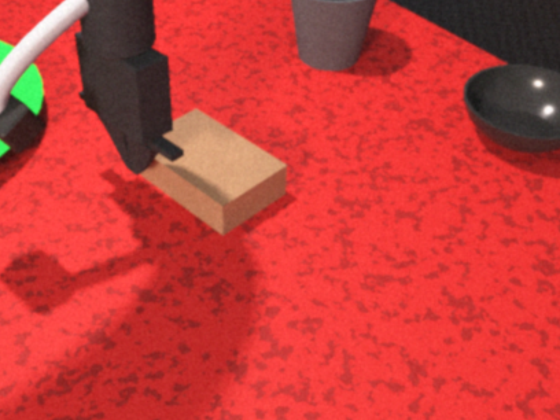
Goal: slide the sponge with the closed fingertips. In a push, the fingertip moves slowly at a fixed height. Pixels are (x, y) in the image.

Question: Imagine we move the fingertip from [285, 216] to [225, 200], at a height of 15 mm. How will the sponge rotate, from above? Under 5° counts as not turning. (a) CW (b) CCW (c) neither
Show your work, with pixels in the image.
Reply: In the image, it goes mostly left.
The center of mass is at [208, 168].
The push's line passes below the center of mass.
Pushing left, below the center of mass, turns it clockwise.
Answer: a
